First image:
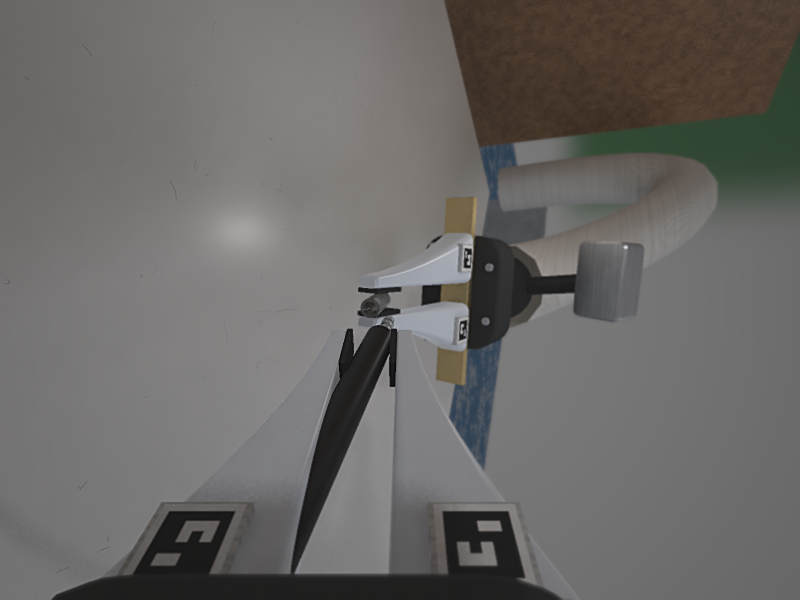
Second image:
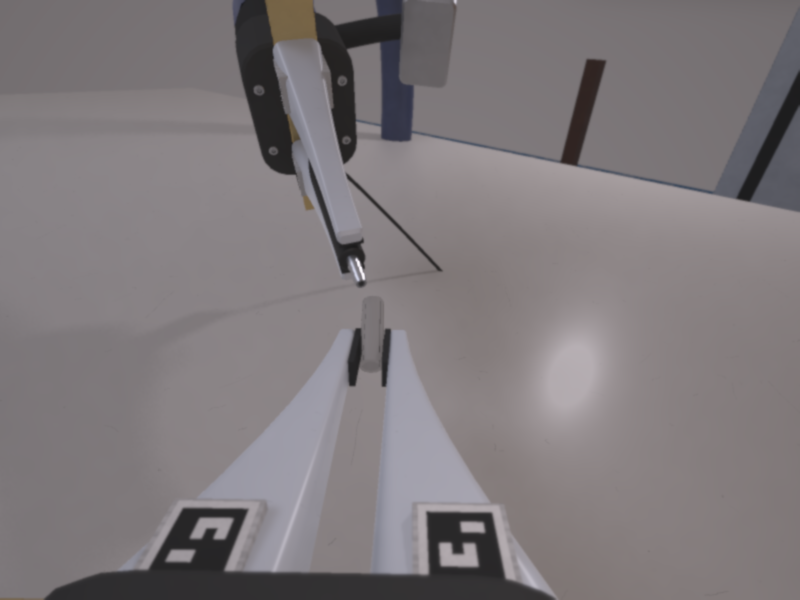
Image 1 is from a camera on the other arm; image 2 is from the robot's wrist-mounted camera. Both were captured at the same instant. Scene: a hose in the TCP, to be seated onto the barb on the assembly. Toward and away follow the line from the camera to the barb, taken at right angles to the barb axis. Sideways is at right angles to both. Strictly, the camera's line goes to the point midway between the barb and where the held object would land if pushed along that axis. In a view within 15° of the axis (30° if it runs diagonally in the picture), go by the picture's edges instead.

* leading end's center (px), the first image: (370, 308)
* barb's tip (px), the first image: (389, 320)
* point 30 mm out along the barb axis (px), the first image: (403, 291)
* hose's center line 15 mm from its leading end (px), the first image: (376, 303)
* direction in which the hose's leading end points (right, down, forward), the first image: [-0.12, 0.14, -0.98]
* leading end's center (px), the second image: (373, 302)
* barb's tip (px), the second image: (361, 283)
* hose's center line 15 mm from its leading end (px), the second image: (372, 333)
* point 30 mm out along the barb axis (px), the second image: (384, 343)
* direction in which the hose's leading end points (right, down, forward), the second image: [-0.02, -0.75, 0.66]
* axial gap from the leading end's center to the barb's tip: 2 mm
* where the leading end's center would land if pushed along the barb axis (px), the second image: (371, 298)
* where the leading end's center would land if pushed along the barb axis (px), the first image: (368, 310)
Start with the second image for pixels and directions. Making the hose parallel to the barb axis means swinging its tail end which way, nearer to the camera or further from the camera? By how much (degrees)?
1° nearer
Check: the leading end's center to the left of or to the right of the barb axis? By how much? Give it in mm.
2 mm right
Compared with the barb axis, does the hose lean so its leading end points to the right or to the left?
right
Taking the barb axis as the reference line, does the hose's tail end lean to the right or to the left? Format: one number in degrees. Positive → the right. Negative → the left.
-17
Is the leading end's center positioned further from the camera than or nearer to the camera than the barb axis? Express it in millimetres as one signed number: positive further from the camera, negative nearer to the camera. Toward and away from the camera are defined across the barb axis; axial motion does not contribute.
9
